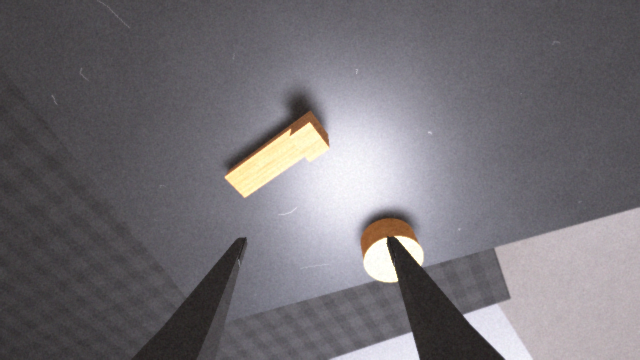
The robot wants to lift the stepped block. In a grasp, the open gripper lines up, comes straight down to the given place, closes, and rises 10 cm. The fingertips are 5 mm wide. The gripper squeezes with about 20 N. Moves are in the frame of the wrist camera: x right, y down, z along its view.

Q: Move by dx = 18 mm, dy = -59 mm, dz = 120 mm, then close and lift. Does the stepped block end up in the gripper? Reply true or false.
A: false

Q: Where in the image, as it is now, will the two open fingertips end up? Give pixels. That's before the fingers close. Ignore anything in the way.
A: (299, 145) and (377, 145)

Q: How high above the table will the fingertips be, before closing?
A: 21 mm
